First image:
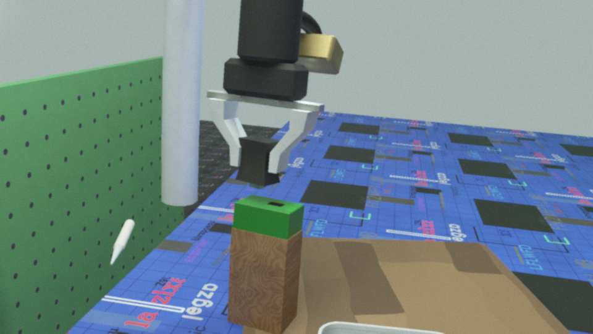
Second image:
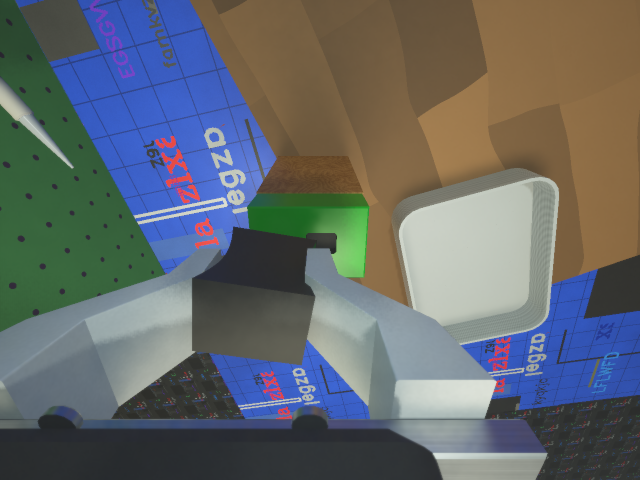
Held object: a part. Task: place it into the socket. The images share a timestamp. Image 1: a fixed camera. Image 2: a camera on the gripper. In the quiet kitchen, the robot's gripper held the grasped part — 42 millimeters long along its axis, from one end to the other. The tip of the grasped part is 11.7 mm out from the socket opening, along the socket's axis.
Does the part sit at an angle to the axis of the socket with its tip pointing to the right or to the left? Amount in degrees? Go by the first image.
0°

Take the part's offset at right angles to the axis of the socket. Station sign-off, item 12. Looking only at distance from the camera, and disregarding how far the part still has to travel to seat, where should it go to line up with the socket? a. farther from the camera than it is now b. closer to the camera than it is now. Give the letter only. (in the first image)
b

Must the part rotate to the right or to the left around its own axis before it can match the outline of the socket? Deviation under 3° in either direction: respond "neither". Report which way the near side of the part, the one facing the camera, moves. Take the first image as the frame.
right

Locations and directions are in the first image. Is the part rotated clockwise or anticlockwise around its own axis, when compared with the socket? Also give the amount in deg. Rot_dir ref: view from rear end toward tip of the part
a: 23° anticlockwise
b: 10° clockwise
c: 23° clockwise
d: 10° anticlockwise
b

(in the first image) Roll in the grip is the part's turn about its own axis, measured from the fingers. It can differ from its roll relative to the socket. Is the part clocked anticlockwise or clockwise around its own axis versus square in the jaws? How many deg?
clockwise, 10°

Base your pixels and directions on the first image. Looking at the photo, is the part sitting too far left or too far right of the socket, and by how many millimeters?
Too far left, 17.4 mm

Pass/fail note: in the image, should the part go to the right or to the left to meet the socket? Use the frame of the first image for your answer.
To the right
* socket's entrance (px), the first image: [276, 204]
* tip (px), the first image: [257, 187]
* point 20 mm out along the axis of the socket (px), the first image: [278, 181]
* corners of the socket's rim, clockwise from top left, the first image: [266, 204], [271, 201], [285, 204], [280, 207]
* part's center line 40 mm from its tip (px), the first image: [261, 141]
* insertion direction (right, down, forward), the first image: [-0.09, 0.97, 0.20]
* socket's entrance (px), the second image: [321, 243]
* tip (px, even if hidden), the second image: [274, 255]
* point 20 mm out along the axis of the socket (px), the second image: [321, 265]
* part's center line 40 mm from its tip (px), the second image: [252, 320]
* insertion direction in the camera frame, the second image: [0.00, -0.39, 0.92]
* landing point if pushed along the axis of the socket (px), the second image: [277, 243]
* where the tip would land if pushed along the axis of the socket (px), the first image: [256, 200]

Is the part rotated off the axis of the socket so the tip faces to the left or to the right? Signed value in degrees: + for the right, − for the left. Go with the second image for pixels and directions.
0

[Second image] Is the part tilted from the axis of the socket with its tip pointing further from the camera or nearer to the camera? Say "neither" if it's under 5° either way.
neither
